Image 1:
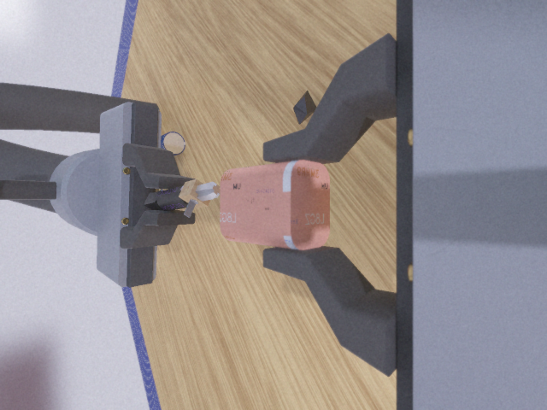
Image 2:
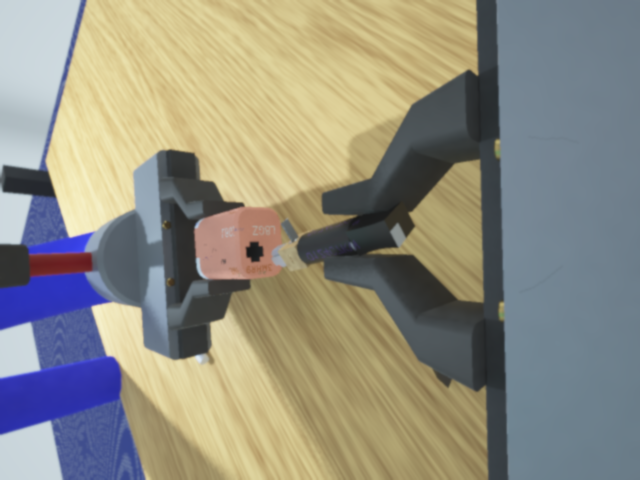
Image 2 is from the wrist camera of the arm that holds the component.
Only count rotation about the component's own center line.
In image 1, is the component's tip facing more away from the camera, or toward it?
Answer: Toward
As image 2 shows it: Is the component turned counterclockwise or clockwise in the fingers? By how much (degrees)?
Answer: 30° counterclockwise
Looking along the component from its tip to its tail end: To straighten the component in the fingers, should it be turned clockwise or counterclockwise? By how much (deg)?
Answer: 30° counterclockwise
